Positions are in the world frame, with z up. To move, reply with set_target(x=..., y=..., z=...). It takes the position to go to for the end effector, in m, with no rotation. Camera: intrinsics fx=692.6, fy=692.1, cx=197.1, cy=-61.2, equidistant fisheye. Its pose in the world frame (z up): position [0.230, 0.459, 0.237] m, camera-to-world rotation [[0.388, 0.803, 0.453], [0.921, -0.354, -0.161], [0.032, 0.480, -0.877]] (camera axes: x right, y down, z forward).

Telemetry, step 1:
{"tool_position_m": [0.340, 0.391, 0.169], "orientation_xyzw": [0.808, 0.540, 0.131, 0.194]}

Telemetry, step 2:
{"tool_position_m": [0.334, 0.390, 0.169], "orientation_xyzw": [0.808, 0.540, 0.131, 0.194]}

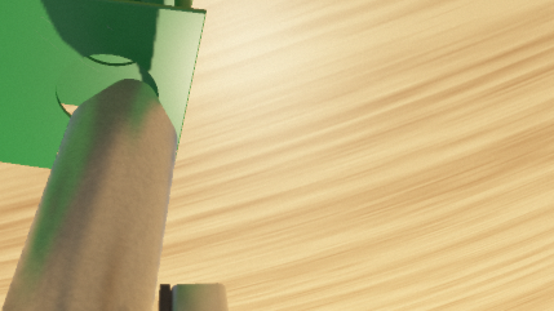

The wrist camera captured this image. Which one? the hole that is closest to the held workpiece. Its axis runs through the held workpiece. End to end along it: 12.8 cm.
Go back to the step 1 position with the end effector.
set_target(x=0.340, y=0.391, z=0.169)

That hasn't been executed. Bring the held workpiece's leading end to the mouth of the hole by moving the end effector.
set_target(x=0.335, y=0.381, z=0.162)
